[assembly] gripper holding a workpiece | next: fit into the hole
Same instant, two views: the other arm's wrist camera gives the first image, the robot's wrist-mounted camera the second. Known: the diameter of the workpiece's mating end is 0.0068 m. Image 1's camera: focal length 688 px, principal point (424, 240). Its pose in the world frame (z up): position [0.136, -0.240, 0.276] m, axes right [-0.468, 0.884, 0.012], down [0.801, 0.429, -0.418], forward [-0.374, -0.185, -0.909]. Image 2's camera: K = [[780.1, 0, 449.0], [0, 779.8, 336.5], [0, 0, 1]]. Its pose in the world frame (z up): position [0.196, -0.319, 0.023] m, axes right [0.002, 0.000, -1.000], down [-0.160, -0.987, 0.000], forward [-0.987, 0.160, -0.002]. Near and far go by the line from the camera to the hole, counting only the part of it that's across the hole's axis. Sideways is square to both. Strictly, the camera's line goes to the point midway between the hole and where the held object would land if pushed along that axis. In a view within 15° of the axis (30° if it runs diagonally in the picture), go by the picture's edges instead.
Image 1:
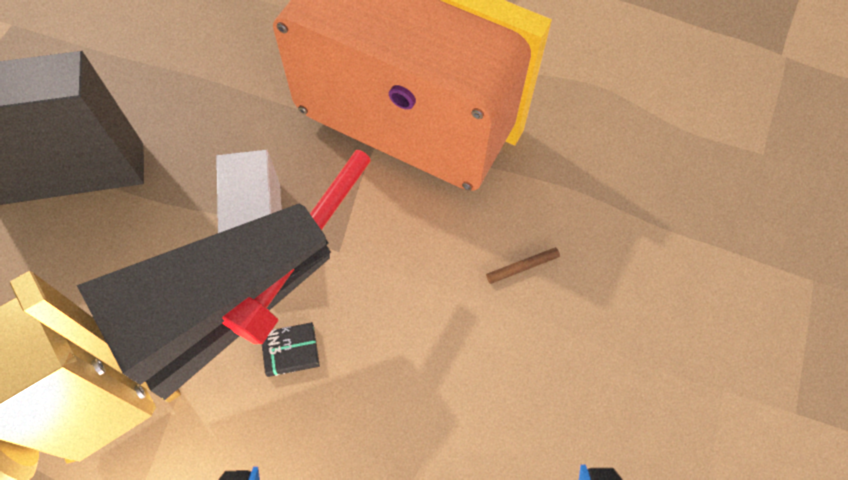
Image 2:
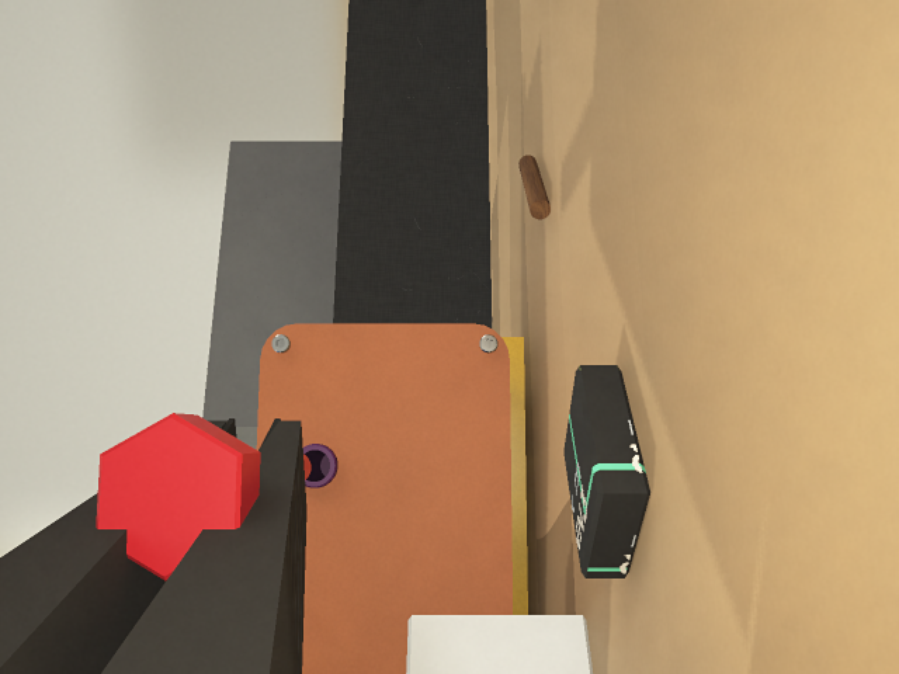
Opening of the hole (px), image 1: (400, 100)
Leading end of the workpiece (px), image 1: (362, 156)
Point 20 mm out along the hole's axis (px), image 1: (374, 138)
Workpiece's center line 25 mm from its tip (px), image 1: (325, 208)
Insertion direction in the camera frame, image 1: [0.47, -0.80, 0.37]
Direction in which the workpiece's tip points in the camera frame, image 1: [0.50, -0.79, 0.36]
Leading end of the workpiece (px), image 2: (295, 467)
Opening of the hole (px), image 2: (314, 465)
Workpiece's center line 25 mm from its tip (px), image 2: (269, 473)
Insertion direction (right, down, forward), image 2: [0.00, 0.16, 0.99]
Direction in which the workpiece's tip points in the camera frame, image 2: [0.00, 0.12, 0.99]
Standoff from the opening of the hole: 28.3 mm
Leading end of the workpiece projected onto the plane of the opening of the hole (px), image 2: (317, 467)
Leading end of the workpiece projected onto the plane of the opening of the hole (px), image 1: (399, 100)
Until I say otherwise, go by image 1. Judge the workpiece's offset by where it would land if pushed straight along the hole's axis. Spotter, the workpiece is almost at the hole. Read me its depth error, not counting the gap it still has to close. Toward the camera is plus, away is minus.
-0.8 mm
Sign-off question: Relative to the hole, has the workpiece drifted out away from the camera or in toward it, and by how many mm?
Out away from the camera, 0.8 mm
